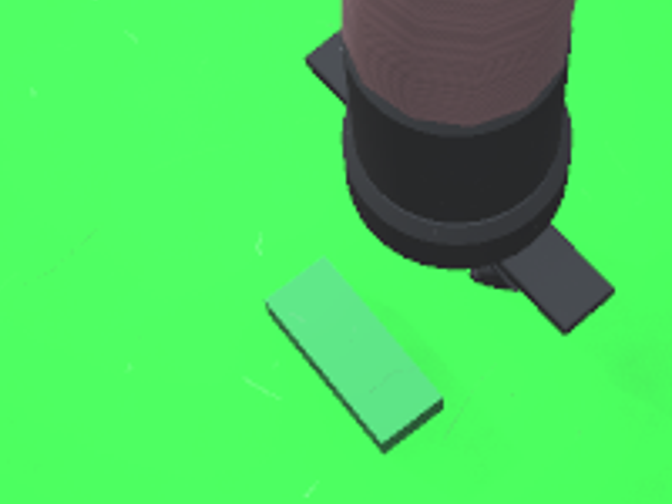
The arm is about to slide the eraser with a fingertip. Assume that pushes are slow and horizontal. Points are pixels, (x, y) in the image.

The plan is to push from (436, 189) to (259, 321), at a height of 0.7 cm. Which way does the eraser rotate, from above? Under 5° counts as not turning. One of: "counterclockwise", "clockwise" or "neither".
counterclockwise
